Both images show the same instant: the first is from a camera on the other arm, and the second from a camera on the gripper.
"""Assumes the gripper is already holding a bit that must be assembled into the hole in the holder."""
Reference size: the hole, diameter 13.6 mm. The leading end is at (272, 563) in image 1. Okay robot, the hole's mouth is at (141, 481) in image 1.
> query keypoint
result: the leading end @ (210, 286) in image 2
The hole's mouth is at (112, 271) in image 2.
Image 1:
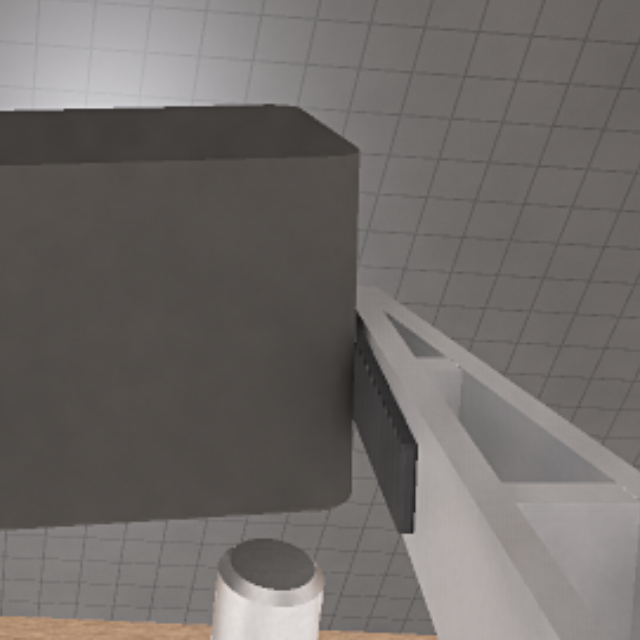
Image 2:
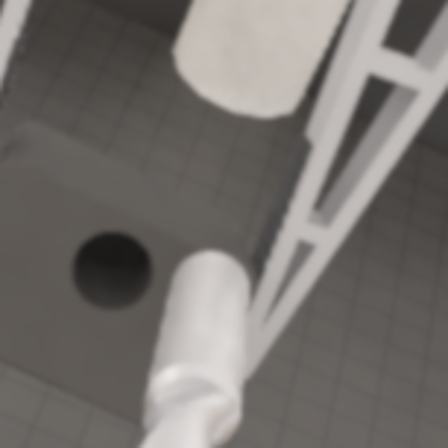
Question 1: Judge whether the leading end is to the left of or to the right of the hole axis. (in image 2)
right
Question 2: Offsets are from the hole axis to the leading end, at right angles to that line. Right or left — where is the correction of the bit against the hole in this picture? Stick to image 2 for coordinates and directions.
Left
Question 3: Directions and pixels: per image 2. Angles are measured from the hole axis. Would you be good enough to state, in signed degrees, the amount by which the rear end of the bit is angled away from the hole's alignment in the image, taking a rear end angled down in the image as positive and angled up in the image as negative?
+3°
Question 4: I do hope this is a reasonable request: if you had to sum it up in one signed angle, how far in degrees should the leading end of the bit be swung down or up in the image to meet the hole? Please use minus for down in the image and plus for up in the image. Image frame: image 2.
-3°
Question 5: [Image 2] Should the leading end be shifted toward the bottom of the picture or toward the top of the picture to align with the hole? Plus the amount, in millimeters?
0.7 mm up
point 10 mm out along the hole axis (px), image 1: (141, 559)
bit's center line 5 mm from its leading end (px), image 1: (267, 601)
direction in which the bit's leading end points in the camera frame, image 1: [0.08, -0.97, -0.23]
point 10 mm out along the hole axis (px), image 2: (112, 286)
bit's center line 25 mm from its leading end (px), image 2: (203, 338)
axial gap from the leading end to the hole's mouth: 7.9 mm
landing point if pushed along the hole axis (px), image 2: (208, 274)
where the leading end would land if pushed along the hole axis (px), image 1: (273, 499)
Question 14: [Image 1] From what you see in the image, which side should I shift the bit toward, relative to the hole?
The left
